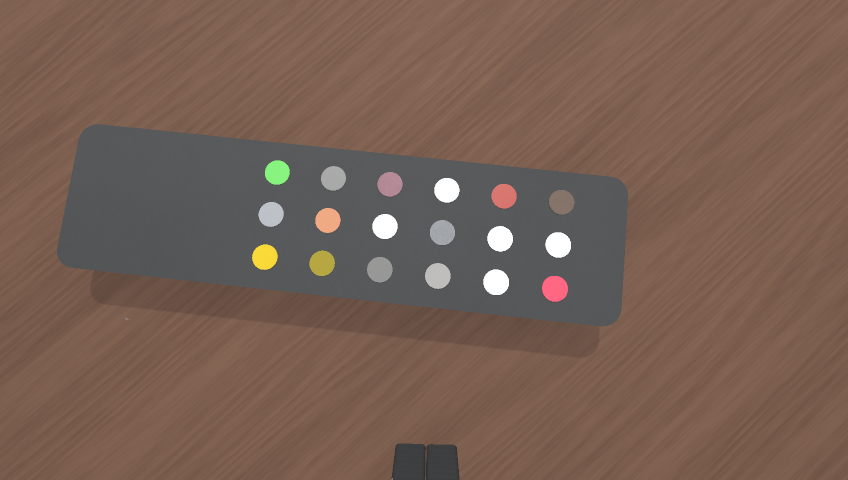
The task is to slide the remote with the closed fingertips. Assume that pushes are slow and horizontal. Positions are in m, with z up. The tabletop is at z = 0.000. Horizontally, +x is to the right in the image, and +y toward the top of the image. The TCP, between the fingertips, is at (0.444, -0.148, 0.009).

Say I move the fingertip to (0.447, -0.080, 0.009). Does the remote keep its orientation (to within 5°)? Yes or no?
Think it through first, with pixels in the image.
The push goes from (426, 454) to (434, 217).
In the image, it goes mostly up.
The center of mass is at (347, 226).
The push's line passes right of the center of mass.
Pushing up, right of the center of mass, turns it counterclockwise.
Answer: No
